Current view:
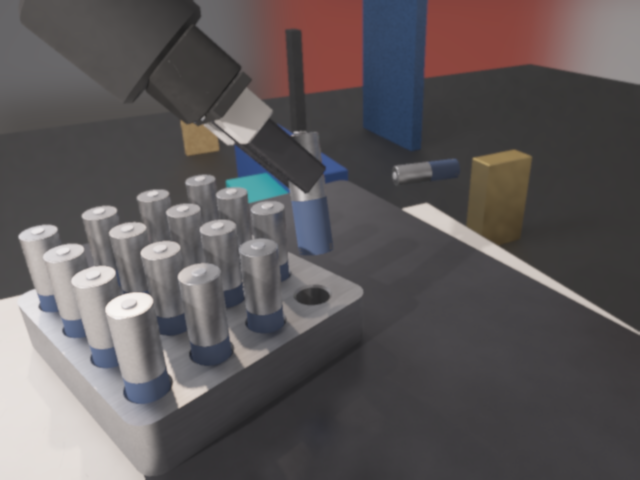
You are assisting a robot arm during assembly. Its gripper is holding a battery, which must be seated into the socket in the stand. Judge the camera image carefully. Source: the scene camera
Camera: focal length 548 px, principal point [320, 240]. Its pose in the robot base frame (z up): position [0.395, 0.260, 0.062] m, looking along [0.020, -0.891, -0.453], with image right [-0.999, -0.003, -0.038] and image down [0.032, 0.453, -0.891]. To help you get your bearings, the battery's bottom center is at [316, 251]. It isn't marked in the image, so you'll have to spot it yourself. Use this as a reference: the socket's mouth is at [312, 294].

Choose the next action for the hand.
Tilt the battery's rear end 5.1° right and 15.3° toward the camera, pivoting on its bottom. Shift the battery 3.6 mm left and 1.0 mm toward the camera. Then guide it straight in.
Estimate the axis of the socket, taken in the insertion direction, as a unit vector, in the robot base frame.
[0.00, 0.00, -1.00]
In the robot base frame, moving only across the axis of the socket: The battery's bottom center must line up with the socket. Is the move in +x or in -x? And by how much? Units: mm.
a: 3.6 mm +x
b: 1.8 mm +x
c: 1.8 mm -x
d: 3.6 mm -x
a
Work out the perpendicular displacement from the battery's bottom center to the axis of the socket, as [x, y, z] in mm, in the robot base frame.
[3.6, 1.2, 0.0]
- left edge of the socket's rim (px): [295, 295]
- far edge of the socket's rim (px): [312, 285]
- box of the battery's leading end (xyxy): [299, 247, 333, 256]
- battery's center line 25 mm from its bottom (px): [310, 210]
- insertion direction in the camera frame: [0.04, 0.89, 0.45]
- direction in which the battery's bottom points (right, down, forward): [0.13, 0.97, 0.20]
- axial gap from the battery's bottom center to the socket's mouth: 29.9 mm
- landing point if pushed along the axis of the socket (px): [318, 293]
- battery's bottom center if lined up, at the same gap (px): [310, 252]
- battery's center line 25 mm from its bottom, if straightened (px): [314, 213]
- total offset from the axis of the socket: 3.8 mm
